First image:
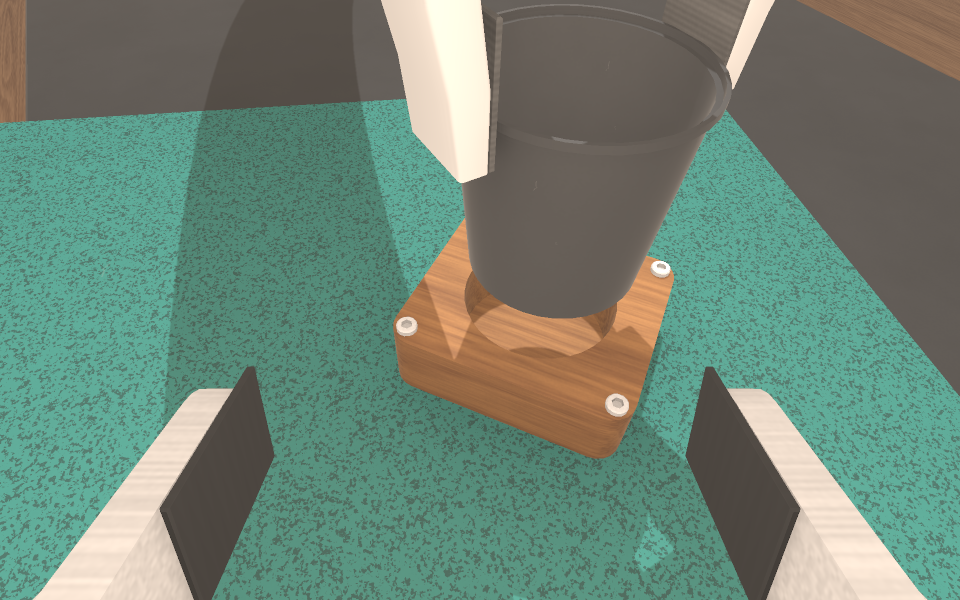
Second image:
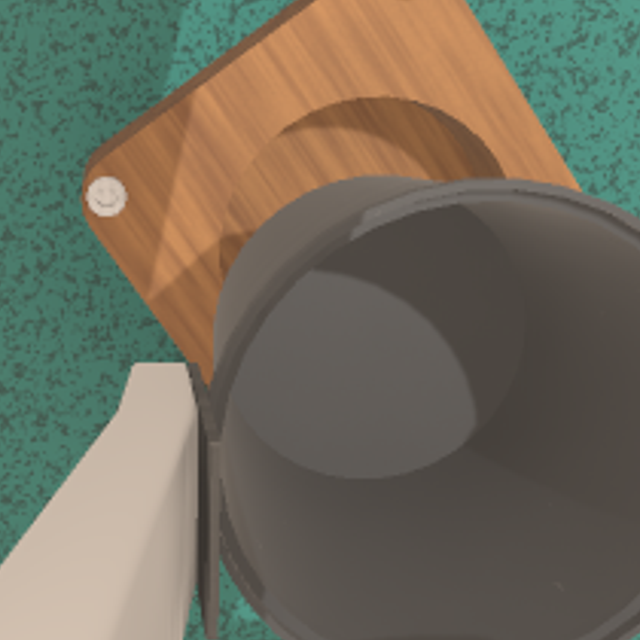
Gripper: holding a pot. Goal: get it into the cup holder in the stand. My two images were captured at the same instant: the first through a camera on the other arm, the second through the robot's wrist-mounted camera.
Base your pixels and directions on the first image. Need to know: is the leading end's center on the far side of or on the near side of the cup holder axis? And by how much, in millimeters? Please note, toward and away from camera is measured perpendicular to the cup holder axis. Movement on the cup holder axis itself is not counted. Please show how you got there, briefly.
The first image: leading end at (552, 253), cup holder at (540, 295)
The second image: leading end at (371, 334), cup holder at (368, 249)
Let g be the gap along the axis, d the offset away from the first image's camera, and s the offset to the right in the first image
s ≈ 1.5 mm
In the first image it looks 12.7 mm out along the axis: 0.67 g + 0.74 d = 12.7
In the second image it looks 9.2 mm across the axis (down is positive): -1.0 d + 0.02 s = 9.2
Solving: g = 29.1 mm, d = -9.2 mm
=> 9.2 mm to the near side
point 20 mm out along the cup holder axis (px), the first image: (547, 253)
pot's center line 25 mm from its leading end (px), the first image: (564, 184)
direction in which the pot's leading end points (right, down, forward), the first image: [-0.03, 0.65, 0.76]
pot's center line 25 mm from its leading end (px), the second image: (408, 378)
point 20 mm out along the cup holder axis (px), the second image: (393, 272)
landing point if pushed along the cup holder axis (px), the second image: (337, 294)
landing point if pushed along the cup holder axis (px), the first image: (541, 317)

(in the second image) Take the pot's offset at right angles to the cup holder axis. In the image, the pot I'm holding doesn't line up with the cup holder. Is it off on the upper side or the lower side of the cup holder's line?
lower

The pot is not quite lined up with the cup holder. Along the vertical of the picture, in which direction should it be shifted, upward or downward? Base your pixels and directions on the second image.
Upward
